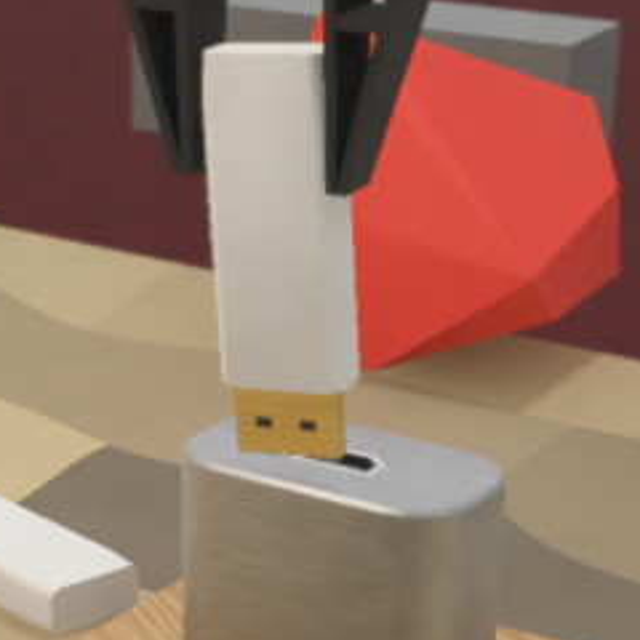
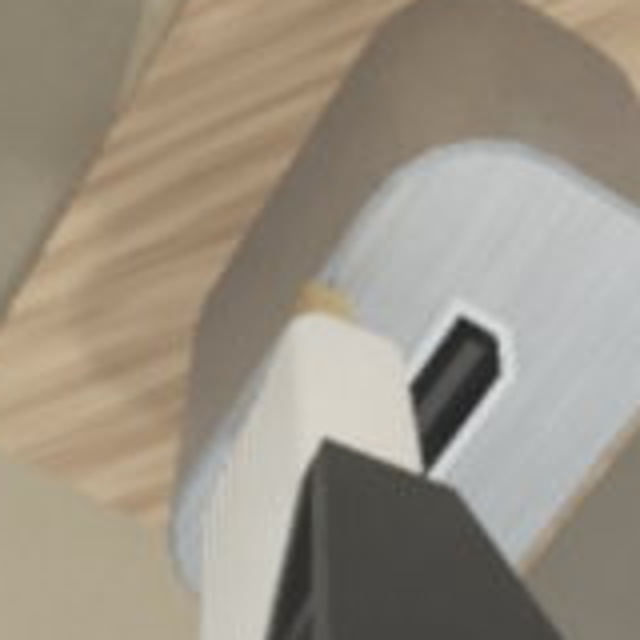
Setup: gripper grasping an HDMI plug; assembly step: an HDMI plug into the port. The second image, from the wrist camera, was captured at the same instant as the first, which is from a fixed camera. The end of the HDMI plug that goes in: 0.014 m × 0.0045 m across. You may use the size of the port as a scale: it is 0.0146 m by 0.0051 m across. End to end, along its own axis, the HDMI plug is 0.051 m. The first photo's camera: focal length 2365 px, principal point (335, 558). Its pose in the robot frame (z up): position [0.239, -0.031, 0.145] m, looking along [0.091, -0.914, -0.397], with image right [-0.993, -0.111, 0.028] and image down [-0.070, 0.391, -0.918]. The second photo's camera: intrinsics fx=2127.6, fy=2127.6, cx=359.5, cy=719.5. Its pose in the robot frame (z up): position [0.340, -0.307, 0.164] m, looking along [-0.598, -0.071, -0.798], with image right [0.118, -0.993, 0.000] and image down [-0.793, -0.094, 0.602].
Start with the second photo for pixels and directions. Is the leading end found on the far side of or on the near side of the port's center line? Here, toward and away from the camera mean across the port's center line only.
Near side
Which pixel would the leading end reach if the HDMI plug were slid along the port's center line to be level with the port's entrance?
(299, 354)
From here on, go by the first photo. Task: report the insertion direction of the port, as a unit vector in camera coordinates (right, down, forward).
[-0.03, 0.92, 0.40]
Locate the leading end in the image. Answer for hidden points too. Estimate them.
(295, 450)
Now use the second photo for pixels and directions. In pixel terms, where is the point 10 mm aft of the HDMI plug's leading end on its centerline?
(302, 446)
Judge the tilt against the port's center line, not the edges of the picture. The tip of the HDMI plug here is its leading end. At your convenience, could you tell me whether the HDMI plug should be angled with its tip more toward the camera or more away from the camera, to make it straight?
Toward
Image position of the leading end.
(298, 382)
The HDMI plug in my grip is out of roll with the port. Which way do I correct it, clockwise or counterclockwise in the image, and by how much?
Clockwise, by 7.6°.
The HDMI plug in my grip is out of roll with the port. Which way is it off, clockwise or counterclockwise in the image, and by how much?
Counterclockwise, by 7.6°.
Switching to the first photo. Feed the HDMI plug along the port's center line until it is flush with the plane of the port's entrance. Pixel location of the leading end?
(294, 480)
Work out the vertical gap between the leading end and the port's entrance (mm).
4.0 mm
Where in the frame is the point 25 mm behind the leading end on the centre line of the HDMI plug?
(283, 258)
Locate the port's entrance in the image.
(328, 455)
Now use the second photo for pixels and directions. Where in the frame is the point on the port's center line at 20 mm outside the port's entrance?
(441, 569)
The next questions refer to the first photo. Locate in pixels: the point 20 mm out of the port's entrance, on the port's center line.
(332, 310)
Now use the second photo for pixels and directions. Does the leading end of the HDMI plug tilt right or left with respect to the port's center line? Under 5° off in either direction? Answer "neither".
neither
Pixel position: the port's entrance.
(432, 411)
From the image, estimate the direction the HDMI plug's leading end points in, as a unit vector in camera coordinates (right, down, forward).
[-0.05, -0.54, 0.84]
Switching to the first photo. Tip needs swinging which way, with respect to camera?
Away from the camera.
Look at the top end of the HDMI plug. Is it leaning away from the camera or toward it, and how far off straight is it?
Away from the camera, 2.8 degrees
